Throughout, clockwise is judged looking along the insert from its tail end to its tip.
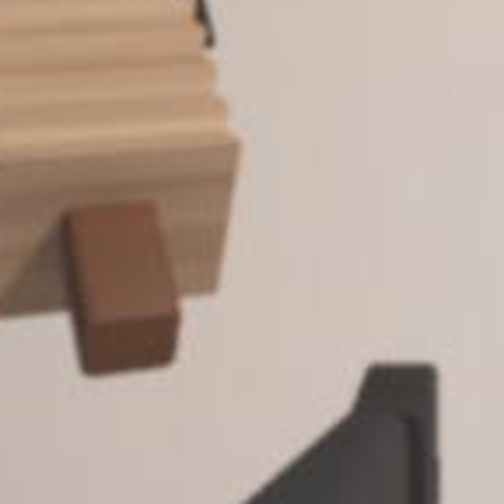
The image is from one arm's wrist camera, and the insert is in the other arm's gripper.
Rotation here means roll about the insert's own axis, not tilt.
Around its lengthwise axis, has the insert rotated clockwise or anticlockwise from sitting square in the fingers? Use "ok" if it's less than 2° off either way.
anticlockwise

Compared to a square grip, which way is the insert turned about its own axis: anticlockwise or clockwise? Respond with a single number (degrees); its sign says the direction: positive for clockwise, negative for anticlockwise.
-17

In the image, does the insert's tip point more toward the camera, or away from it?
toward
